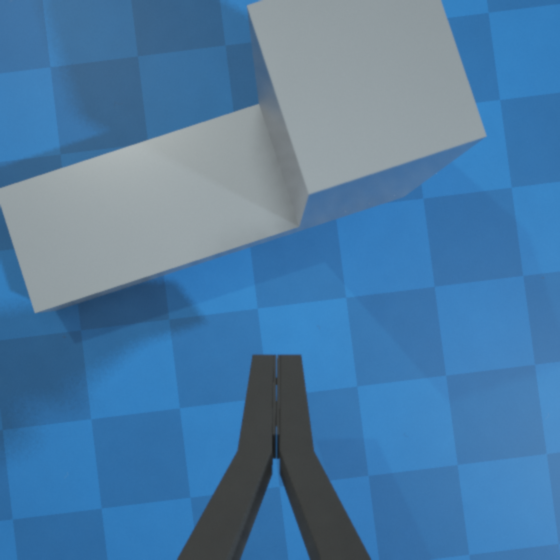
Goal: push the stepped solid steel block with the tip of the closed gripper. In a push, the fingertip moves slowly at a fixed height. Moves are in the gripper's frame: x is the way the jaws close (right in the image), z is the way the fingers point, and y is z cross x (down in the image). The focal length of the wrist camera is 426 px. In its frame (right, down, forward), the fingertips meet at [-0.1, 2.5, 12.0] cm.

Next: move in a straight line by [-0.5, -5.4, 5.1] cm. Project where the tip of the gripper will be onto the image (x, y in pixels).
[261, 105]

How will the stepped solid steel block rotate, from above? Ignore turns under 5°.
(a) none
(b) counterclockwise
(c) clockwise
a

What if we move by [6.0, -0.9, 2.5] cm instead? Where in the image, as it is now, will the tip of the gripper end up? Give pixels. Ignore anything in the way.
[471, 285]

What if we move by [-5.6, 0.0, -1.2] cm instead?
[60, 405]

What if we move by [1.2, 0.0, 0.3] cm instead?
[319, 359]
